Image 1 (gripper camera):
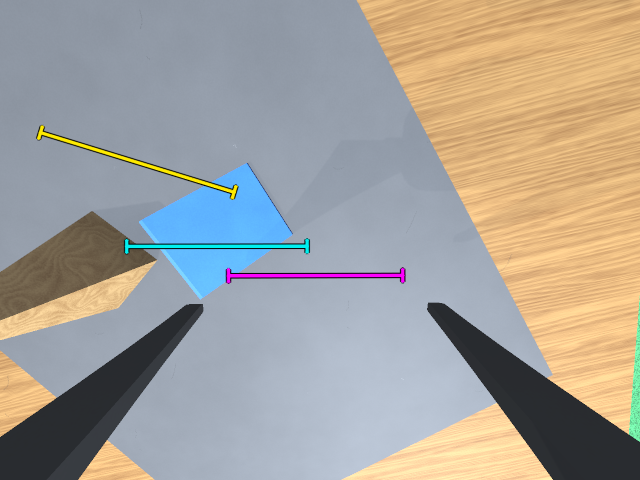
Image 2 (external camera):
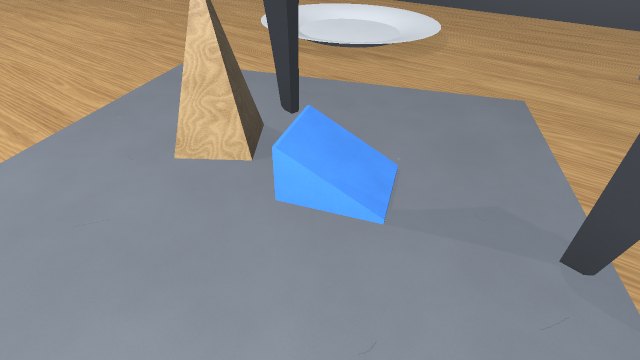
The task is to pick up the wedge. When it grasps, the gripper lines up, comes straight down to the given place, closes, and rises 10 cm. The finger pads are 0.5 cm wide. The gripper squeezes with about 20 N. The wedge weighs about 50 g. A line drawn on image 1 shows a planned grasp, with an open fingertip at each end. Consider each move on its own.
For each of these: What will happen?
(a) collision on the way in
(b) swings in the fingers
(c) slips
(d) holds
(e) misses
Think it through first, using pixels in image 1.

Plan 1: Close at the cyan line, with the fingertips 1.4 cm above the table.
Open fingertips: [126, 246] and [307, 246]
Way in: clear.
The fingers overlap it by 1.9 cm from their tips.
They meet a corner or a slope.
That's too steep for friction to hold.
Answer: c

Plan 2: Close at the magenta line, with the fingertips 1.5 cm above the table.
Open fingertips: [228, 275] and [402, 275]
Way in: a finger hits the wedge at [210, 289].
Answer: a
